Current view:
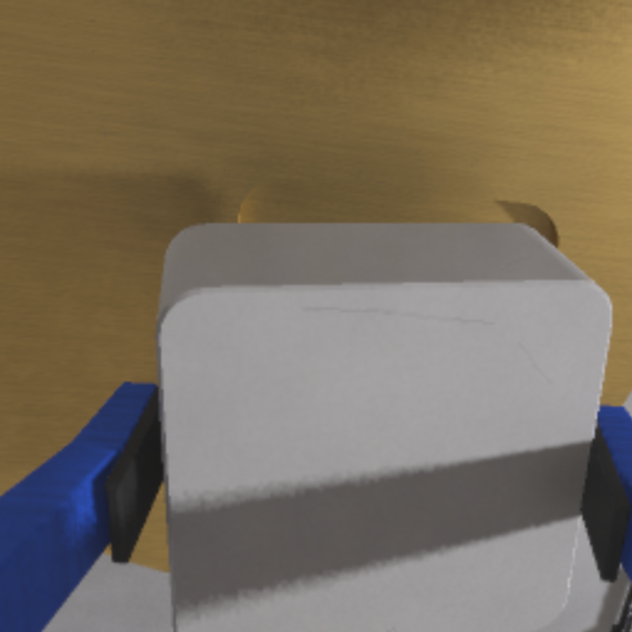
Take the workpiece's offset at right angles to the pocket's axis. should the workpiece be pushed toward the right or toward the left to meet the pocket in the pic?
toward the right
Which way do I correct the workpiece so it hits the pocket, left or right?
right
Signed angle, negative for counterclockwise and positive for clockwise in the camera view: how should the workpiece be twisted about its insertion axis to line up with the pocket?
4°
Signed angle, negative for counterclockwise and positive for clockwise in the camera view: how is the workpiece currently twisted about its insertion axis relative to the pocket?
-4°
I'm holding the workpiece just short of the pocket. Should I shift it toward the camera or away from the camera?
I should shift it away from the camera.
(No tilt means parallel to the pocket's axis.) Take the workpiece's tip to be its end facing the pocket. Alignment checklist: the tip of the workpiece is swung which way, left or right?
left
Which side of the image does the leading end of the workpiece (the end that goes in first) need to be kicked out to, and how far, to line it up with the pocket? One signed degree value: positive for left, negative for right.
-6°
